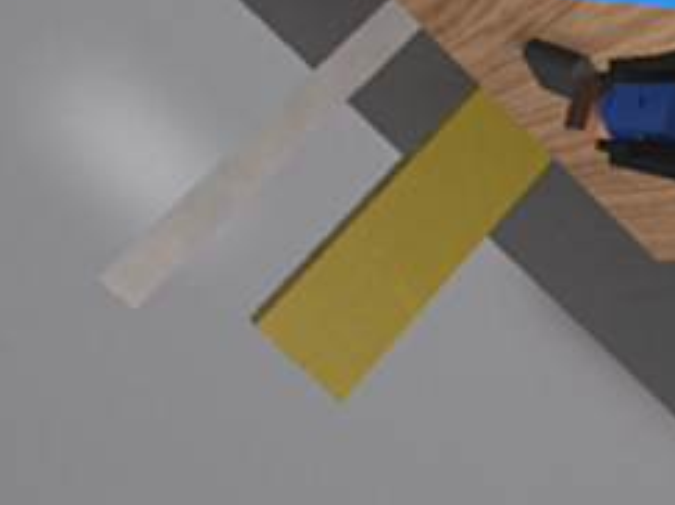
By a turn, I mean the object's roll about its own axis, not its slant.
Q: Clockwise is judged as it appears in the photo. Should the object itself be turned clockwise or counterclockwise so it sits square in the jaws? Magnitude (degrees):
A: 18 degrees counterclockwise
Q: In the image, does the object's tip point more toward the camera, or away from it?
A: Away
